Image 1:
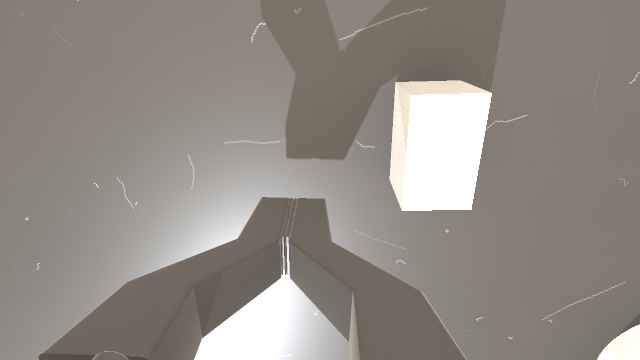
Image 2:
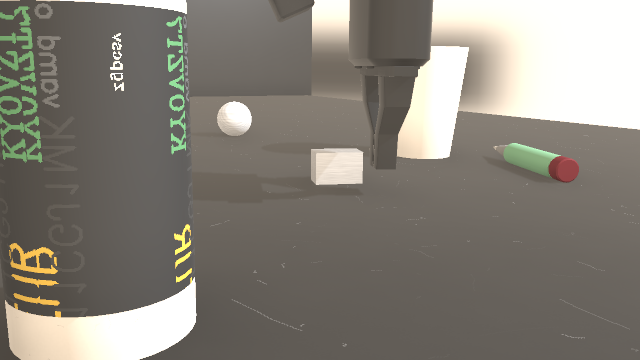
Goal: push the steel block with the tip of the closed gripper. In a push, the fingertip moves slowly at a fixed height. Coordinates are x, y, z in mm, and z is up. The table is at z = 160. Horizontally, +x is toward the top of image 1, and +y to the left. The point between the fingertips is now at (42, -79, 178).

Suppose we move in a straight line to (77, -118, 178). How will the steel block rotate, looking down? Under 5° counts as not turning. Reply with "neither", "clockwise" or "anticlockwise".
clockwise
